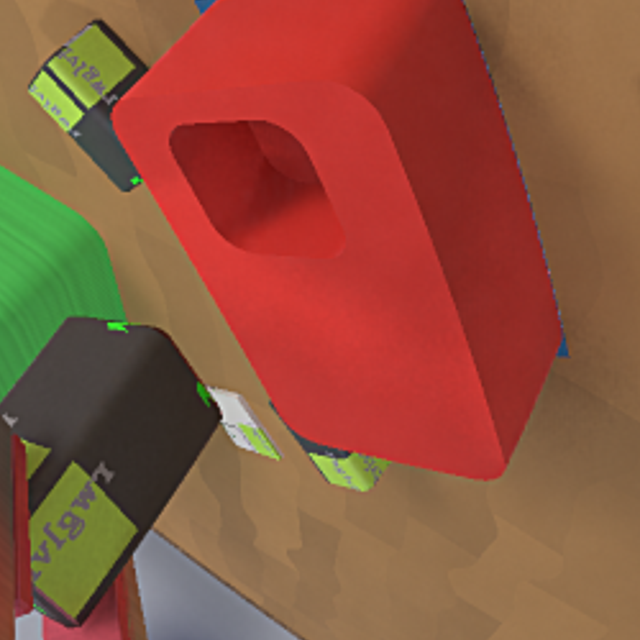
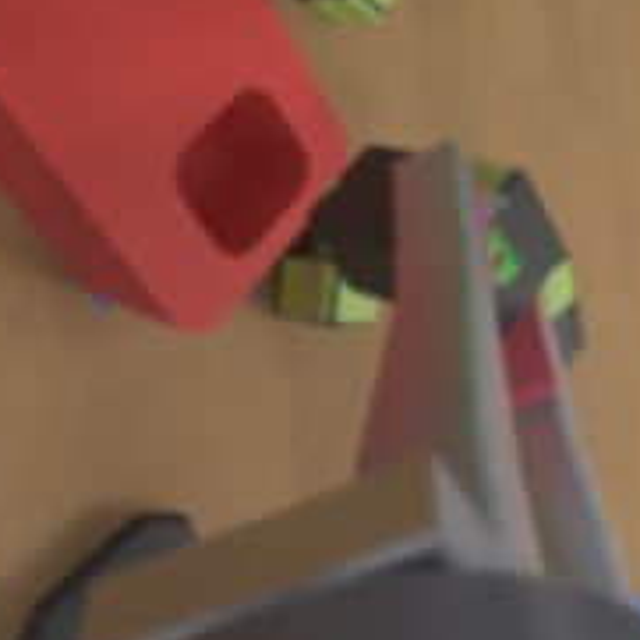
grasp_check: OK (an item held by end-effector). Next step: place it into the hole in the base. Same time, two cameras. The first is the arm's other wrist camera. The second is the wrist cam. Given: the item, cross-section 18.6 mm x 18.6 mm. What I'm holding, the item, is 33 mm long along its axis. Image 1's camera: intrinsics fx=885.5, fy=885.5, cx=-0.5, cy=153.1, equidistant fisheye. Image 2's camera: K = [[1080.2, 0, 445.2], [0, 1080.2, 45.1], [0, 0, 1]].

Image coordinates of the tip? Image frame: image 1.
[147, 363]
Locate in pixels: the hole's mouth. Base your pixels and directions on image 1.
[255, 192]
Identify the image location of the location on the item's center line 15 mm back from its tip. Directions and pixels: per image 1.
[81, 456]
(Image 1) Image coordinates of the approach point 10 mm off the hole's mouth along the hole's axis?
[221, 237]
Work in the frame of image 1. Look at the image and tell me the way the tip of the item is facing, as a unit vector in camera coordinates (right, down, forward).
[0.60, -0.66, 0.46]
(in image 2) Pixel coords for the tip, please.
[360, 217]
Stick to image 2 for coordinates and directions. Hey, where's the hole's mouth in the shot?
[246, 172]
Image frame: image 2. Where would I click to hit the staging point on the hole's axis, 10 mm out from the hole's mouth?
[281, 179]
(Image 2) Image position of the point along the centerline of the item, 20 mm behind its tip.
[448, 238]
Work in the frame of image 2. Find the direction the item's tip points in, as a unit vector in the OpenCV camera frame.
[-0.71, -0.04, 0.70]
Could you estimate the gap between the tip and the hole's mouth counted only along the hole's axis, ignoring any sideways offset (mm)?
33.6
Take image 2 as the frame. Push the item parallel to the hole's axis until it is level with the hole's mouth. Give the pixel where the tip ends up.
[230, 187]
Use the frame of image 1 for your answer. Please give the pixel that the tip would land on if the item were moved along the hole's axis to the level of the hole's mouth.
[277, 193]
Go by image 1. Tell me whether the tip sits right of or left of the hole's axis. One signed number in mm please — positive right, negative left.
2.8
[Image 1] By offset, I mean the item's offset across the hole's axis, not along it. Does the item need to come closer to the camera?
No.
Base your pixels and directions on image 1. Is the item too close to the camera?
Yes.
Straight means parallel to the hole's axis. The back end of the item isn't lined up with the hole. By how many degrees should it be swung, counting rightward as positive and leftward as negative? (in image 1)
-4°
